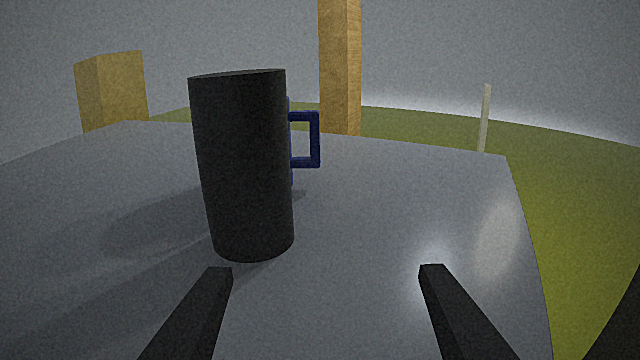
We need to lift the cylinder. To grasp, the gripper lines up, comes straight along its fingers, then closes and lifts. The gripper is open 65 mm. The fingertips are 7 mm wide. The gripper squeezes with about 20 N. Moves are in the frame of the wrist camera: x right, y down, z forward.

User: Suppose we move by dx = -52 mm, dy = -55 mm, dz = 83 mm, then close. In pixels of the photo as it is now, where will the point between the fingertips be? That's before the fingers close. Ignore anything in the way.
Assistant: (237, 142)

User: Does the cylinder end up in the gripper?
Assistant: Yes.
